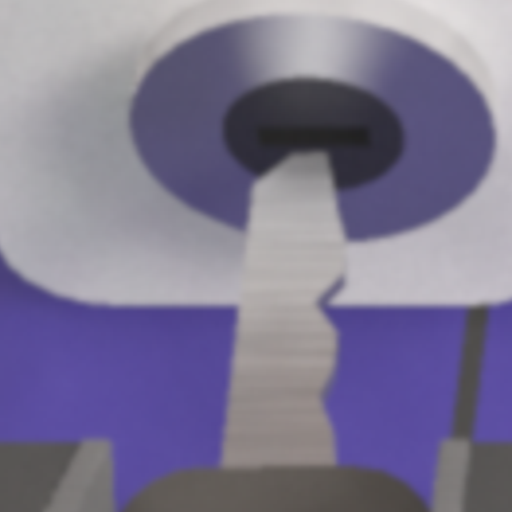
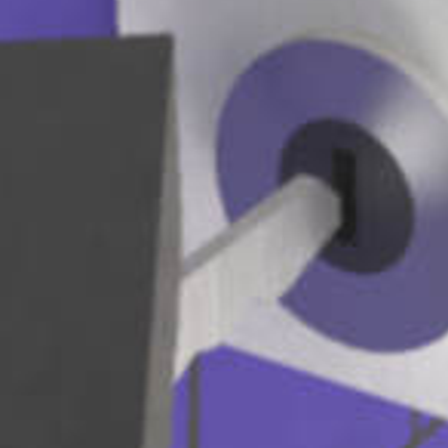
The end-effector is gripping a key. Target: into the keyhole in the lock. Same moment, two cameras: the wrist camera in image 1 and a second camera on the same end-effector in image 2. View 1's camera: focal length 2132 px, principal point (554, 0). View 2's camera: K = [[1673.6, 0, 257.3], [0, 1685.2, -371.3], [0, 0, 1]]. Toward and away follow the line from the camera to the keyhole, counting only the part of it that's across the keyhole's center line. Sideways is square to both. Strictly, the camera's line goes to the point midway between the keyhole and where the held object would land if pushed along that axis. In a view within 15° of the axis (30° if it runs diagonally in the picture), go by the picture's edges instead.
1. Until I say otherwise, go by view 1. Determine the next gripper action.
It's lined up and straight, so guide it straight in.
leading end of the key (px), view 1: (311, 161)
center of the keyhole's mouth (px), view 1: (313, 135)
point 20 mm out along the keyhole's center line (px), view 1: (292, 358)
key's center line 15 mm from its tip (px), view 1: (295, 328)
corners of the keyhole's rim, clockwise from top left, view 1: (256, 125), (368, 125), (371, 146), (259, 146)
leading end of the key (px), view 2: (330, 207)
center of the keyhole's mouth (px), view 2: (344, 196)
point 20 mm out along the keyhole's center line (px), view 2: (212, 299)
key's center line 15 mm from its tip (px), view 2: (230, 285)
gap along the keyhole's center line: 2 mm
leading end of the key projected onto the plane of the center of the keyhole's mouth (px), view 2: (344, 196)
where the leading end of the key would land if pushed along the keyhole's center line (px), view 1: (313, 135)
